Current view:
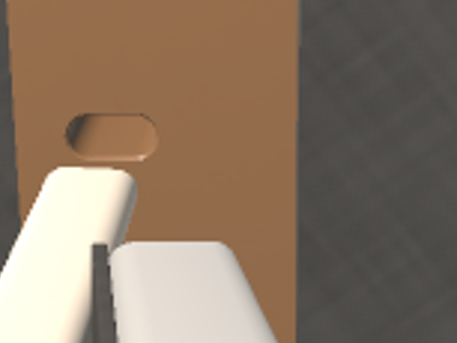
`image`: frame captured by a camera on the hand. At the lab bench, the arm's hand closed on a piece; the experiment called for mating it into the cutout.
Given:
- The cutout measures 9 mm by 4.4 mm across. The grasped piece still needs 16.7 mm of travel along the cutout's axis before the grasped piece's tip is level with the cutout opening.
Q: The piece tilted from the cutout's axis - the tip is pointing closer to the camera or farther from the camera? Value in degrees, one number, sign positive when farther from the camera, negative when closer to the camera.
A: 0.0

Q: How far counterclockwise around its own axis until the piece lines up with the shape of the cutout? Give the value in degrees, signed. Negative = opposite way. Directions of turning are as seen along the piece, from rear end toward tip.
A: +3.5

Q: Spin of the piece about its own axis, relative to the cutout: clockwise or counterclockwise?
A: Clockwise
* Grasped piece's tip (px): [91, 189]
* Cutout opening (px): [111, 136]
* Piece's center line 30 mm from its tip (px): [43, 312]
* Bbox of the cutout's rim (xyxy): [67, 115, 155, 158]
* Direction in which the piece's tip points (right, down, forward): [0.15, -0.40, 0.90]
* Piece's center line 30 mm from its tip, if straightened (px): [43, 312]
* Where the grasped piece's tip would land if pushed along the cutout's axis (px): [111, 137]
